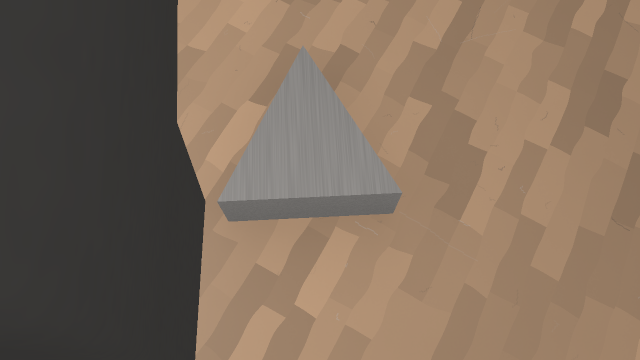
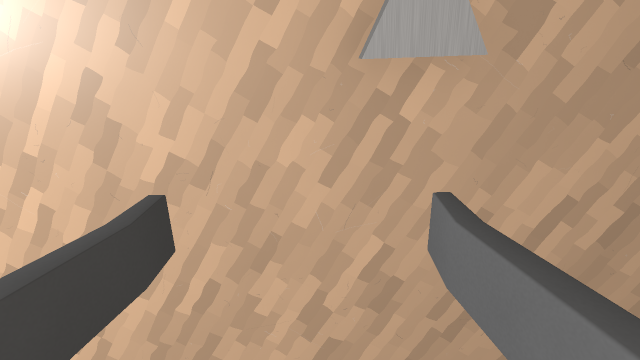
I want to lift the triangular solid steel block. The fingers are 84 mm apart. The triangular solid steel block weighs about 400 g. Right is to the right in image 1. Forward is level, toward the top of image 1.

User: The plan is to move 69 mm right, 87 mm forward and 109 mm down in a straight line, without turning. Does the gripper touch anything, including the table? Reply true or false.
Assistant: false
